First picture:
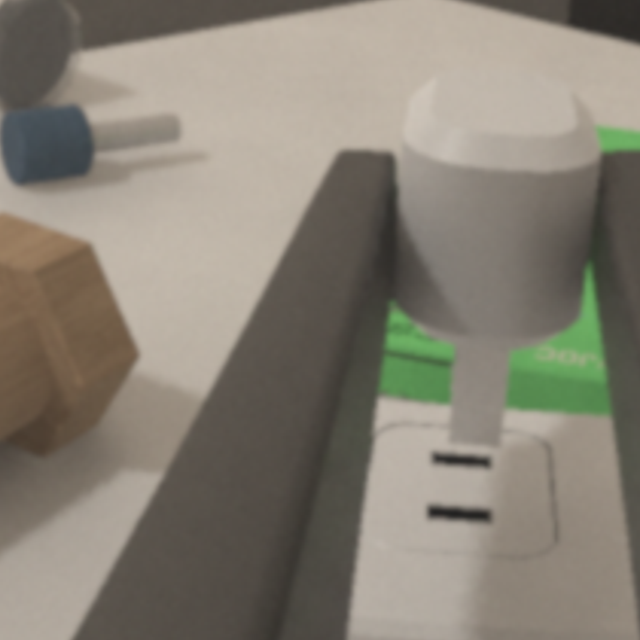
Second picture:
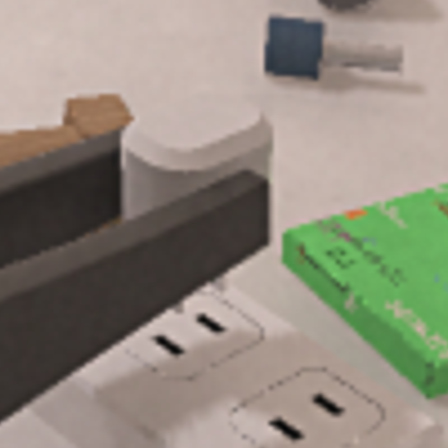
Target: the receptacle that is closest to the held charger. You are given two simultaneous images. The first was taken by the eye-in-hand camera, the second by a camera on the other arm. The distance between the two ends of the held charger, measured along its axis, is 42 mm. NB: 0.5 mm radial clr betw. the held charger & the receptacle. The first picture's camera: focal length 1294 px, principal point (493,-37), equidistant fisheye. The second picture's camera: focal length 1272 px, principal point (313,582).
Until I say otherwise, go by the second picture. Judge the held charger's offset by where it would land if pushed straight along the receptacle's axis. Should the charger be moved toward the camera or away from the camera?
away from the camera
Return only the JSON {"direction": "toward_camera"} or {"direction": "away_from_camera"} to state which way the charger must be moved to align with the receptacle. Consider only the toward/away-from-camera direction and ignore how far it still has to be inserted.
{"direction": "away_from_camera"}
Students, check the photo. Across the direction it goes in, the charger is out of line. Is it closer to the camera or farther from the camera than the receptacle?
Closer
